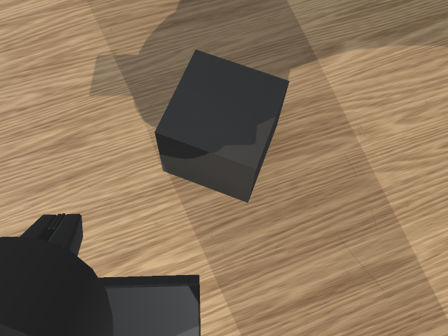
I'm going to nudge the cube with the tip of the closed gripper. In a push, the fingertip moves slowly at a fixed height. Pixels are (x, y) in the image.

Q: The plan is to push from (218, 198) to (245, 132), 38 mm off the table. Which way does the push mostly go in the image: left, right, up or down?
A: up

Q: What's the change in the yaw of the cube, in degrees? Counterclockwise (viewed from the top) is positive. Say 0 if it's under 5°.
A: 32
